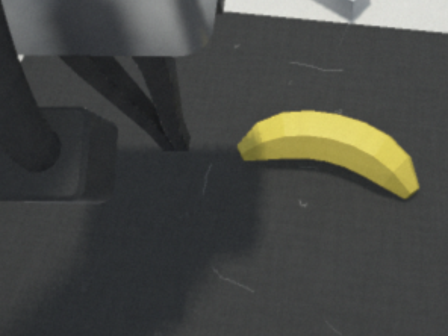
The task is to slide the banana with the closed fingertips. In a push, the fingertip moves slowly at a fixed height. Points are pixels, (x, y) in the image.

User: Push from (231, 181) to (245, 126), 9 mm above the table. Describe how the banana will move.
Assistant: It slides, and turns clockwise by about 20° (seen from above).
